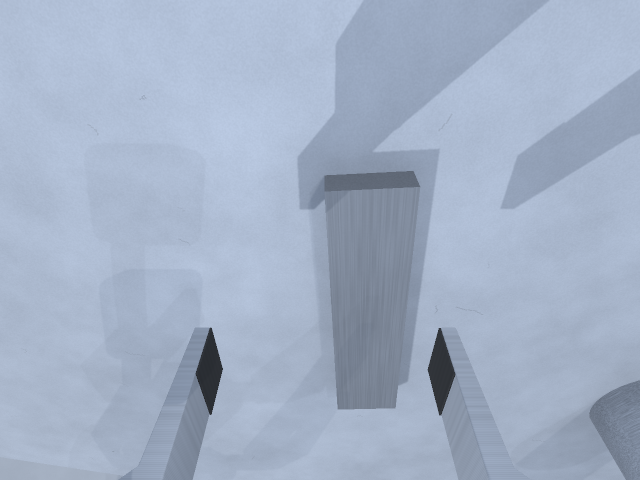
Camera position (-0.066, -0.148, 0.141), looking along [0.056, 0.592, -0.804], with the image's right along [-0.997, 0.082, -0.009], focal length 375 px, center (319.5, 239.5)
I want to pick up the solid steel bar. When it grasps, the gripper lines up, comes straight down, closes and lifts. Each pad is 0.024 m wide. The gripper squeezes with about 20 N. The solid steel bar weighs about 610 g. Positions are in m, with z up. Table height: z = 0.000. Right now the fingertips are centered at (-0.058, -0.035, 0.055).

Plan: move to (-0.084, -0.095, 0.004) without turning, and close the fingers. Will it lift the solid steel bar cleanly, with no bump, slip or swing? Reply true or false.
false

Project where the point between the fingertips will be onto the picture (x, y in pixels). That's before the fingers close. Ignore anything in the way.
(382, 132)

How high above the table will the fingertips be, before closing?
0.004 m

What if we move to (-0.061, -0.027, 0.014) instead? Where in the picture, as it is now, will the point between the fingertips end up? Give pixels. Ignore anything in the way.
(331, 287)

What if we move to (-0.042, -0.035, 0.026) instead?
(286, 295)

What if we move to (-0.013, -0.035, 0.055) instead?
(202, 354)

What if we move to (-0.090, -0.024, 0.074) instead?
(423, 412)

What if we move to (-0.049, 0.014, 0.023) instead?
(314, 358)

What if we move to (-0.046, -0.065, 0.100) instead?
(262, 438)

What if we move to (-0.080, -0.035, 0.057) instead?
(385, 351)
